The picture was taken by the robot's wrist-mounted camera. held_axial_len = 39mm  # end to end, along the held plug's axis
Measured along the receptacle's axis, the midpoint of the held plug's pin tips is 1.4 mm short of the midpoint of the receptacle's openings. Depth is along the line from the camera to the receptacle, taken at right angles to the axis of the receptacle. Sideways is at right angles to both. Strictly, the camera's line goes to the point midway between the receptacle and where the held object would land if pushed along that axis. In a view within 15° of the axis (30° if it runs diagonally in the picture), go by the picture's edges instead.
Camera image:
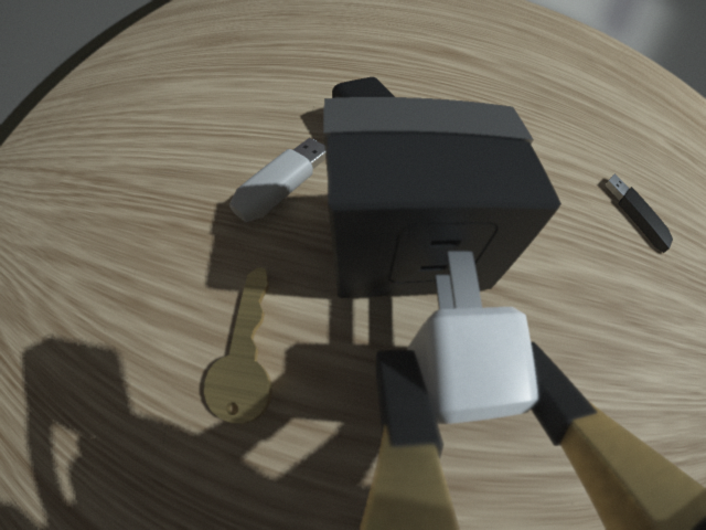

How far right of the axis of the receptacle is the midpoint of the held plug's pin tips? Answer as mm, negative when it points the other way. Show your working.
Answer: Leading end at (452, 264), receptacle at (439, 256)
Gap along the axis ≈ 1.4 mm
Pushed straight in, it lands at (451, 259)
Its miss has a component of 11.3 px right
Scale that way ≈ 3.81 px/mm
Offset = 11.3 / 3.81 = 3.0 mm
=> 3.0
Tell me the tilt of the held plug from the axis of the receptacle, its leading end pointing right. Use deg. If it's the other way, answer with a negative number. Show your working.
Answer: Leading end at (452, 264)
30 mm back along its center line: (466, 380)
If it were straight, that would be at (472, 380)
The difference has a component of 6.0 px left
At about 4.31 px/mm, that's 6.0 / 4.31 = 1.4 mm
Its tail end leans asin(1.4 / 30) = 3° that way, so its leading end points right
=> 3
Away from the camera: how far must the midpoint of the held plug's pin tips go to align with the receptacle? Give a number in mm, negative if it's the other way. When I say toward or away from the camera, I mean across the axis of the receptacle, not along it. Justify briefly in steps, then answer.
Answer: Leading end at (452, 264), receptacle at (439, 256)
Gap along the axis ≈ 1.4 mm
Pushed straight in, it lands at (451, 259)
Its miss has a component of 5.5 px away from the camera
Scale that way ≈ 1.74 px/mm
Offset = 5.5 / 1.74 = 3.2 mm
=> -3.2
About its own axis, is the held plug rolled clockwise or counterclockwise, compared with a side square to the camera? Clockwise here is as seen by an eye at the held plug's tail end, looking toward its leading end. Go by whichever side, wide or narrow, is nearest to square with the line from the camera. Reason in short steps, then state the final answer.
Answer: Across its leading end, its midline runs from (440, 264) to (463, 264)
Square to the camera, that would run from (440, 266) to (463, 262)
So it's rolled about 20° clockwise
=> Clockwise
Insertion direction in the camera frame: [-0.05, -0.88, 0.47]
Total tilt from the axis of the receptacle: 3°
